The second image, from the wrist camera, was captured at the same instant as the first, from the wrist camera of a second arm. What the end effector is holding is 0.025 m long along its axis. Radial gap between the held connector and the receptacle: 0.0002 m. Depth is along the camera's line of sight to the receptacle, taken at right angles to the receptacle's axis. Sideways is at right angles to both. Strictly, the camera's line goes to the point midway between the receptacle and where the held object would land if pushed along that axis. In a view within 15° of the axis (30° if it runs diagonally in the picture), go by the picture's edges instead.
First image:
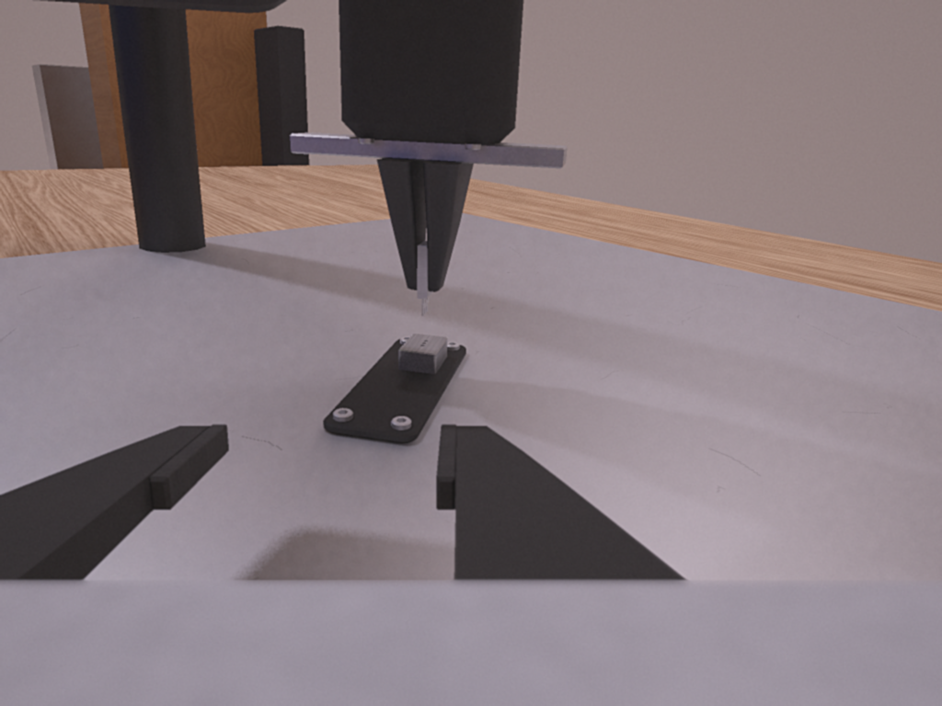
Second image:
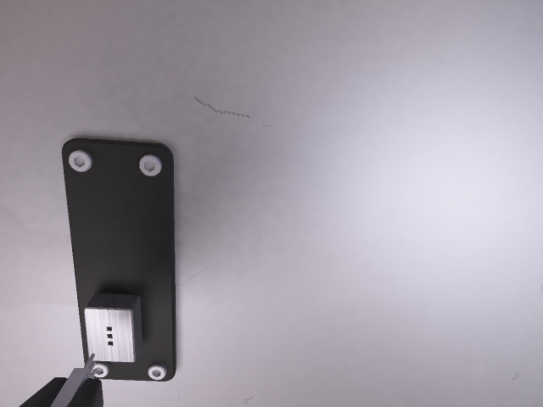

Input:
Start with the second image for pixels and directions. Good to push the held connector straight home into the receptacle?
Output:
Yes. It's lined up and straight, so guide it straight in.
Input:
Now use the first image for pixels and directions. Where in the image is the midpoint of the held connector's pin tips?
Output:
[424, 313]
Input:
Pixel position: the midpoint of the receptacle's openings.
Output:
[424, 343]
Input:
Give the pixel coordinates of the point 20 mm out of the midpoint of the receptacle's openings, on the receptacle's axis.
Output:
[425, 289]
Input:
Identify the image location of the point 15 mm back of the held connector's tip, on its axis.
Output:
[425, 272]
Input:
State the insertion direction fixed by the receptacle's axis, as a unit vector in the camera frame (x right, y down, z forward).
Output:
[-0.05, 0.93, 0.36]
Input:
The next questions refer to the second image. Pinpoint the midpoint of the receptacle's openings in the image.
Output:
[109, 336]
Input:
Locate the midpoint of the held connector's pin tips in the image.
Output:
[94, 362]
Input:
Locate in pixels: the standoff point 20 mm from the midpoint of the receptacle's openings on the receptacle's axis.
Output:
[80, 388]
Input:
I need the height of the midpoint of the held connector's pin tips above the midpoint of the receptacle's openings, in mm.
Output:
11.3
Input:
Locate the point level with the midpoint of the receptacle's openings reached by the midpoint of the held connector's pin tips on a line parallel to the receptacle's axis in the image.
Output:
[109, 335]
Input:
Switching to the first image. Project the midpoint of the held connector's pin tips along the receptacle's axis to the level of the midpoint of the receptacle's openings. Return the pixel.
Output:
[423, 343]
